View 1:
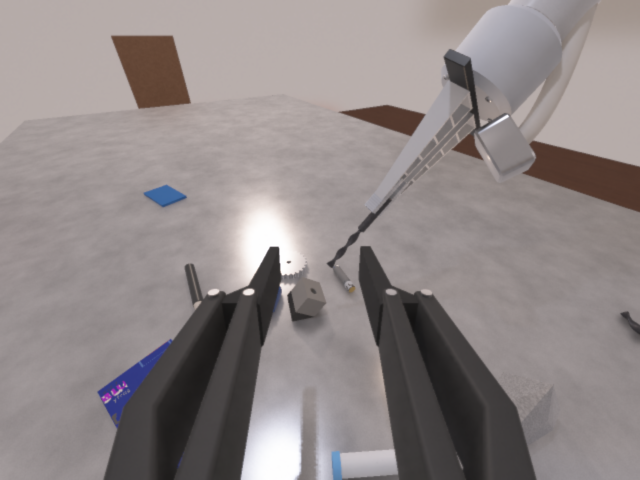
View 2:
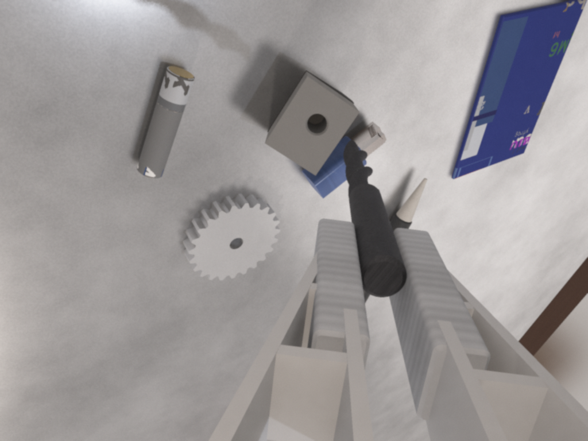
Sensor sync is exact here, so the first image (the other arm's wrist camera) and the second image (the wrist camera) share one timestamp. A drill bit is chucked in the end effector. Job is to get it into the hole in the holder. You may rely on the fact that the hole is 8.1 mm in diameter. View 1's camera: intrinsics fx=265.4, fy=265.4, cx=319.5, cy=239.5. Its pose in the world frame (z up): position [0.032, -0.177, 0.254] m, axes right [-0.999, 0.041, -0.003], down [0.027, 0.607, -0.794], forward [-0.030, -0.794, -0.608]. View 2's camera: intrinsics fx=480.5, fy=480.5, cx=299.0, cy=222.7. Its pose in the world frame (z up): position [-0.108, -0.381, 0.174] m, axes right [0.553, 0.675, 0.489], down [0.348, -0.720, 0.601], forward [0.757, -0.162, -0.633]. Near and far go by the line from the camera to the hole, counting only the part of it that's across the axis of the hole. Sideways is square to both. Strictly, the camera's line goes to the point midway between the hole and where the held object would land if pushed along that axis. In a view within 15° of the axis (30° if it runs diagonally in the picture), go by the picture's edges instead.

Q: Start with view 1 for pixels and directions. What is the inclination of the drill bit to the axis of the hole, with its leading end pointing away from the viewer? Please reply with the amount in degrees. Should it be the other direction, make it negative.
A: -3
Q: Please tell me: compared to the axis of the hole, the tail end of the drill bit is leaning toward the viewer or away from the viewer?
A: away
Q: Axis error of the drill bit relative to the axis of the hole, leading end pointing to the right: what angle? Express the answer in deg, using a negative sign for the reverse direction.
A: -1
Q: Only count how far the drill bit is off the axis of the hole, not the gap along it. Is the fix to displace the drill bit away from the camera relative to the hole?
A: Yes
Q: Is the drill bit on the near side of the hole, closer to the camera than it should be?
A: Yes
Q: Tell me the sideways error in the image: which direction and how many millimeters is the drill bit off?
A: Left, 4.6 mm
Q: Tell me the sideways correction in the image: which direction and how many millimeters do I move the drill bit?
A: Right, 4.6 mm
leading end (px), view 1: (329, 265)
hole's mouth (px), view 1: (313, 290)
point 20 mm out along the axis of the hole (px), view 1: (324, 278)
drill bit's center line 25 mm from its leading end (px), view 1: (344, 248)
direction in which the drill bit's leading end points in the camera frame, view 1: [-0.60, 0.73, 0.34]
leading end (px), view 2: (354, 150)
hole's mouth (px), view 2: (317, 123)
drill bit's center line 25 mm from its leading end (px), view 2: (358, 170)
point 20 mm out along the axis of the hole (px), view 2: (319, 133)
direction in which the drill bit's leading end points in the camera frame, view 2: [0.05, -0.37, 0.93]
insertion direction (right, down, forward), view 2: [0.00, -0.37, 0.93]
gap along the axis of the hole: 0.0410 m
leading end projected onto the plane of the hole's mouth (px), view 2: (343, 127)
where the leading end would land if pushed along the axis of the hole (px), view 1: (307, 292)
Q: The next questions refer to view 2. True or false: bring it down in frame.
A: False
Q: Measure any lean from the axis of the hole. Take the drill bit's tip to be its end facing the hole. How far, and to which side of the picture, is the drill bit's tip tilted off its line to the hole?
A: 3° to the right
